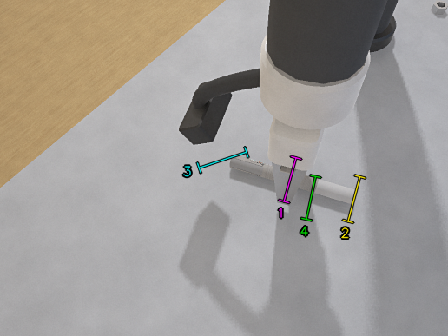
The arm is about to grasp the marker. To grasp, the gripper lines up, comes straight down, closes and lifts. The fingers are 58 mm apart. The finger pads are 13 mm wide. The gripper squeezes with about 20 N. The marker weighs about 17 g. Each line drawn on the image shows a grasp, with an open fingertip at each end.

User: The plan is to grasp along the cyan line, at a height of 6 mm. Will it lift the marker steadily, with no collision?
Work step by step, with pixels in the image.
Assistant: Open fingertips: [199, 167] and [246, 152]
Way in: clear.
The fingers overlap it by 10 mm from their tips.
They only catch its edge, so the first finger pushes it aside.
Answer: No.
